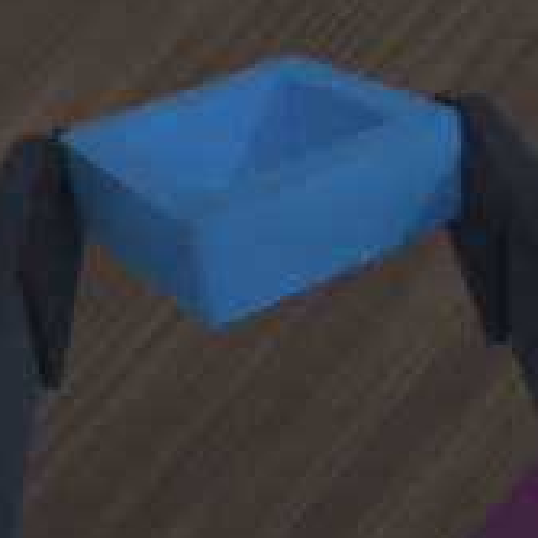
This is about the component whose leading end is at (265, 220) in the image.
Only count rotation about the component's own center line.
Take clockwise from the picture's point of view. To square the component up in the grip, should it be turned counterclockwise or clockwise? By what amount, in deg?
Clockwise, 29 degrees
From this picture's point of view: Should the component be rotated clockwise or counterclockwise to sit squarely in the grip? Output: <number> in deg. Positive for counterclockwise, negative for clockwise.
-29
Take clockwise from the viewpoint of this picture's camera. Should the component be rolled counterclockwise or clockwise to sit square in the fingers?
Clockwise
